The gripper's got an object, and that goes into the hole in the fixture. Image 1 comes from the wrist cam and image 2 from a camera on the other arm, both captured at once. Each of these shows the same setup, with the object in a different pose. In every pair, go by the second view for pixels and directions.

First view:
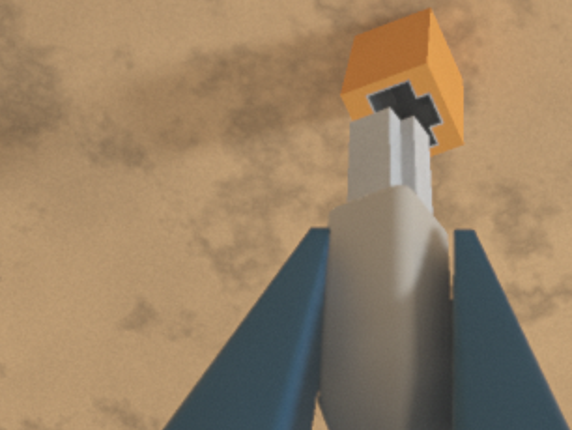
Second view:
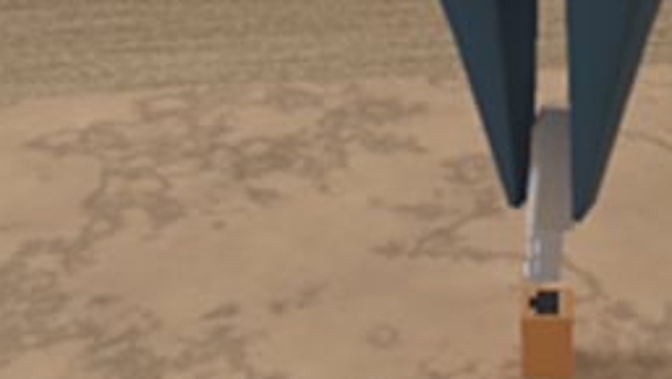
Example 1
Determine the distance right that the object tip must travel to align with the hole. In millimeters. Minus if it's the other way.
0.1
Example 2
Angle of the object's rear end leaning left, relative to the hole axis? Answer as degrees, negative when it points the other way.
-4
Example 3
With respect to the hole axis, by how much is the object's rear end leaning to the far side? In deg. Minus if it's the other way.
19
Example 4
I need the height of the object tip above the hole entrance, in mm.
11.8

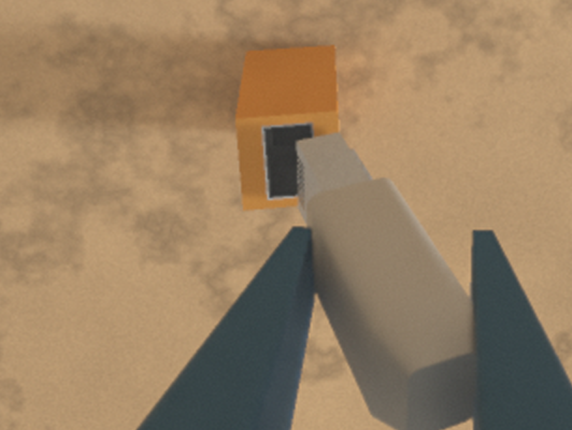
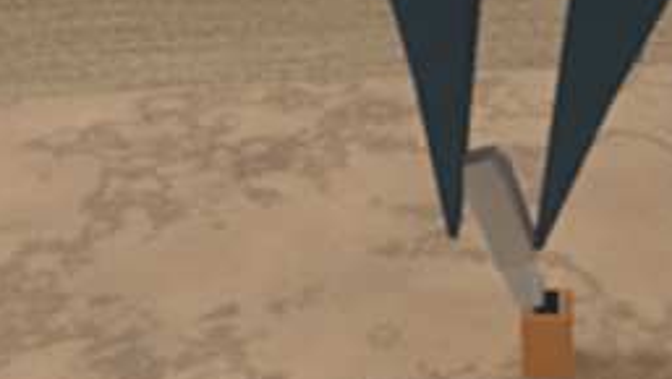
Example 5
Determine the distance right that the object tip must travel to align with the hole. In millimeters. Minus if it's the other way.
4.2
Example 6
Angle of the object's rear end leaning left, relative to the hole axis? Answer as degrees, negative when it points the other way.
17
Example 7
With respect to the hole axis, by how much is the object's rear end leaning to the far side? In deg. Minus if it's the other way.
2
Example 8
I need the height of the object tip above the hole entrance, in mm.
1.7

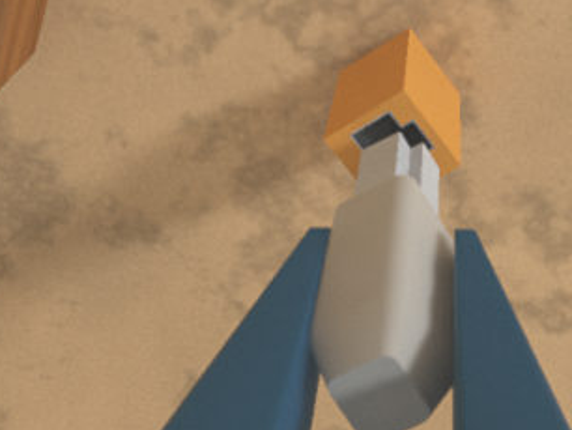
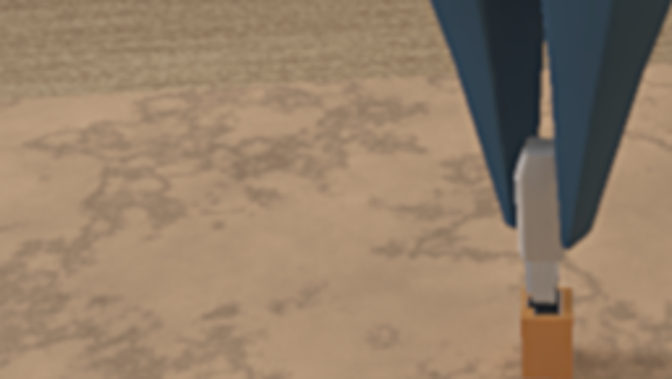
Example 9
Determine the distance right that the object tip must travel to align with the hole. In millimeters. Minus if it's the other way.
0.3
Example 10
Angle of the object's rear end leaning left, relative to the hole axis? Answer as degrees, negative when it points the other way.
1
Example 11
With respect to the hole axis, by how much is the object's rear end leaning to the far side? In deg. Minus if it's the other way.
-1
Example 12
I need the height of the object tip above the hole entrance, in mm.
3.1

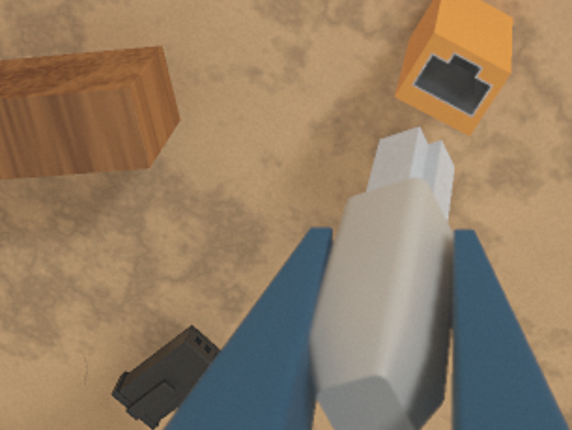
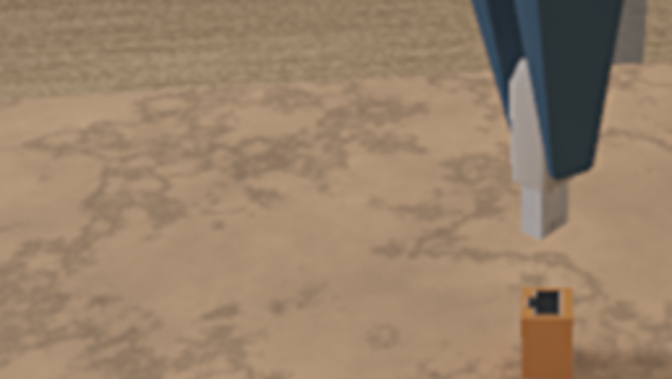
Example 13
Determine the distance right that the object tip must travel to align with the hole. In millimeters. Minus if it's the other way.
0.3
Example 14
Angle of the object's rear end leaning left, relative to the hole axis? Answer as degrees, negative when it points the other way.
0
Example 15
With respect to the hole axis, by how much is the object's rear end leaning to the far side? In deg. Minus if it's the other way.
0
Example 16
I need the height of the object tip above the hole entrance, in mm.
28.1

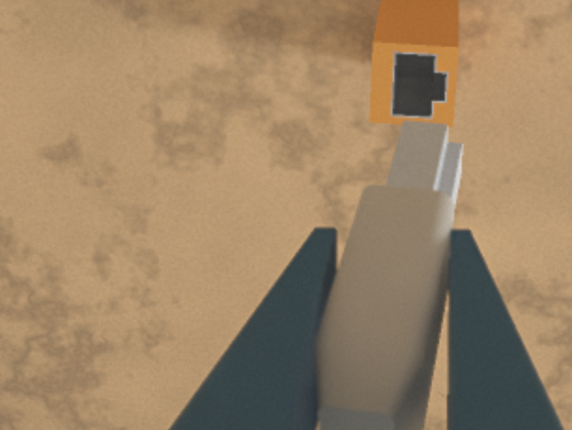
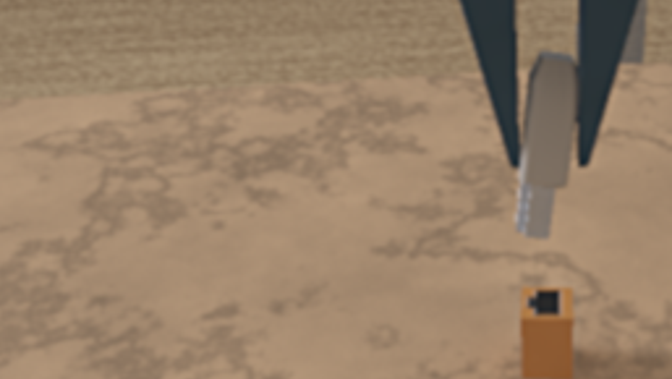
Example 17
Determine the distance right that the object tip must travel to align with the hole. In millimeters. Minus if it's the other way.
2.9
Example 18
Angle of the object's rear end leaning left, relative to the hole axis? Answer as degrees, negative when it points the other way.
-7
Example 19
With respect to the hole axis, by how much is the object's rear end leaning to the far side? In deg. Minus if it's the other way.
10
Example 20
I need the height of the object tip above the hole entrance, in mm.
25.9
